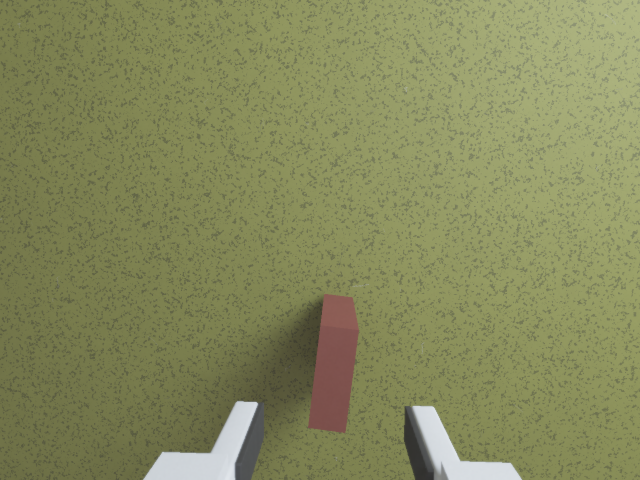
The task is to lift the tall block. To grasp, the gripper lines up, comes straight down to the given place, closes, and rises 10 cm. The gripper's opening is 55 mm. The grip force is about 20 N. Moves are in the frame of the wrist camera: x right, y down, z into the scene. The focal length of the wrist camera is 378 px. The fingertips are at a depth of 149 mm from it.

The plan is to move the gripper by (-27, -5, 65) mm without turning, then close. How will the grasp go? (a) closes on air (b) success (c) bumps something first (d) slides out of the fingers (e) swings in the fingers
c

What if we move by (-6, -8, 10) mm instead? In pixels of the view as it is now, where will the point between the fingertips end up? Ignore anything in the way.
(318, 392)

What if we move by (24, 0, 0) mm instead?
(394, 421)
